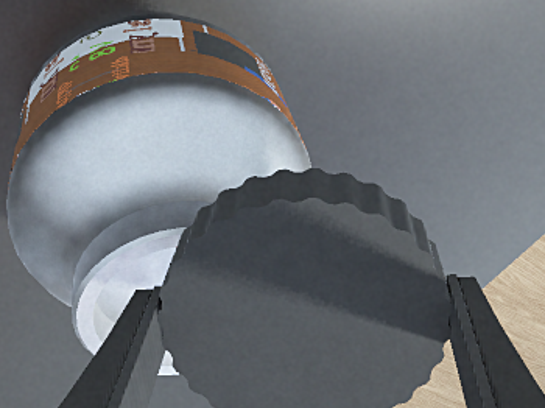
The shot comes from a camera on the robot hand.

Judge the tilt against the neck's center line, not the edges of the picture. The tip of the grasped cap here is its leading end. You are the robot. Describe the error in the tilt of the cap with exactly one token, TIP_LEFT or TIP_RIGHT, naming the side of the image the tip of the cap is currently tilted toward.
TIP_RIGHT
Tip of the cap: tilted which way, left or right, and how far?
15° to the right
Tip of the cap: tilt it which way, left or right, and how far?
15° to the left
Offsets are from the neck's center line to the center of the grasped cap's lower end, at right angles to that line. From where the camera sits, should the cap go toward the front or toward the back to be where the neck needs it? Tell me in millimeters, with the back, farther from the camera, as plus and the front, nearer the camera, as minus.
+18.0 mm
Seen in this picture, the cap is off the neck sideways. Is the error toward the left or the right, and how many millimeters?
Toward the right, 27.4 mm
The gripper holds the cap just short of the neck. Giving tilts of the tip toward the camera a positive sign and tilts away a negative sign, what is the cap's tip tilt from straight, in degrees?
-12°
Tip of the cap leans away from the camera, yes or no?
Yes
